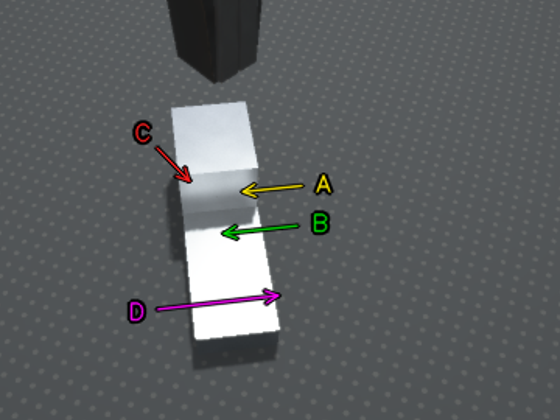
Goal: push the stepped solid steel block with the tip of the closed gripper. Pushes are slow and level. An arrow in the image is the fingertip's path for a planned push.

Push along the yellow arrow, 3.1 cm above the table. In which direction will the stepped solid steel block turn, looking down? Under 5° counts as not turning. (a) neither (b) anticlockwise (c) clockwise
a
